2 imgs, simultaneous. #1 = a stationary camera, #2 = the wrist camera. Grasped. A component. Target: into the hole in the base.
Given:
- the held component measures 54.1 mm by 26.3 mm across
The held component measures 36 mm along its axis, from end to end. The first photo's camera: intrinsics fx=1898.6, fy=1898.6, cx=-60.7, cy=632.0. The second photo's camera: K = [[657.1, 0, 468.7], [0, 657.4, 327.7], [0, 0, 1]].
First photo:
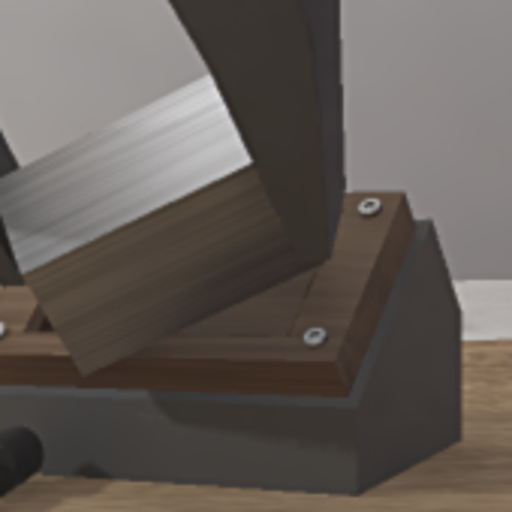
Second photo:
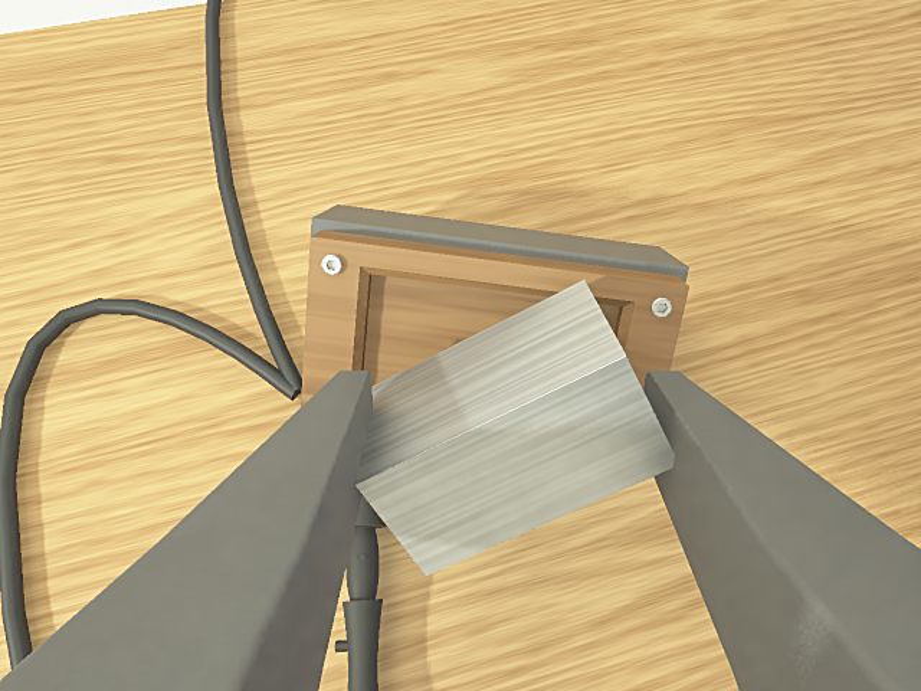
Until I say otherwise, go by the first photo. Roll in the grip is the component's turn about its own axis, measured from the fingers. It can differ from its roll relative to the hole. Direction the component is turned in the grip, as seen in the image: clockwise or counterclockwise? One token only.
counterclockwise

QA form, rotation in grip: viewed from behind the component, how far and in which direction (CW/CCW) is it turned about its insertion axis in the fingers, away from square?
28° CCW

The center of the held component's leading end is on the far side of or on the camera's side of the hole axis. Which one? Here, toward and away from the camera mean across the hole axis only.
Camera's side

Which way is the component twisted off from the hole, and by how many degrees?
Counterclockwise, 36°

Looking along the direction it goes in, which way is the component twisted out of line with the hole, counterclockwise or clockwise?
It's twisted 36° counterclockwise out of line.

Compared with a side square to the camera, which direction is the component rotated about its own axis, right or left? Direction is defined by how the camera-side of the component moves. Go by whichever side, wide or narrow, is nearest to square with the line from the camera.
Left

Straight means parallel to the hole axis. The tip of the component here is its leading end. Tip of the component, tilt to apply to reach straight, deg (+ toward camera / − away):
9°

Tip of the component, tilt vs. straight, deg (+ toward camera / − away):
-9°

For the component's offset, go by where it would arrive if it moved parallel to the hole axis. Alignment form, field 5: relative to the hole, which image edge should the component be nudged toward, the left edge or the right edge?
Left edge

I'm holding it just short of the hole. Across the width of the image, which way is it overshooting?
To the right.
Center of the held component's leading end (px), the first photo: x=184, y=275
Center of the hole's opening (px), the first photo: x=179, y=272
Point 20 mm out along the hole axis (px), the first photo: x=147, y=204
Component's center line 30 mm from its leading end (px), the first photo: x=139, y=185
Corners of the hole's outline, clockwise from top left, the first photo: x=86, y=222, x=332, y=217, x=283, y=330, x=33, y=326
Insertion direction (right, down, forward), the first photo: [0.42, 0.57, 0.71]
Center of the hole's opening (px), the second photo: x=487, y=356
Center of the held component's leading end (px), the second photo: x=501, y=378
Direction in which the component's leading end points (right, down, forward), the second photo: [-0.04, -0.43, 0.90]
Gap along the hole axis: 3.1 mm
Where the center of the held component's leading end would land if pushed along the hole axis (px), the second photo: x=501, y=373
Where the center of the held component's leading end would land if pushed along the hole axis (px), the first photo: x=188, y=286

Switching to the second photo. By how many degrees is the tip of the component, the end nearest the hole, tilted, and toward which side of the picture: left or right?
3° to the left

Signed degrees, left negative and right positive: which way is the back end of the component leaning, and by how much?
+3°

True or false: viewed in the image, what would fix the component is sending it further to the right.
False

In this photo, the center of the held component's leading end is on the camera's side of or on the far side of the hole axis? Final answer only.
Far side

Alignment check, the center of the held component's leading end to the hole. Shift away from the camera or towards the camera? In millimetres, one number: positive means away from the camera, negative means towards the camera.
-4.5
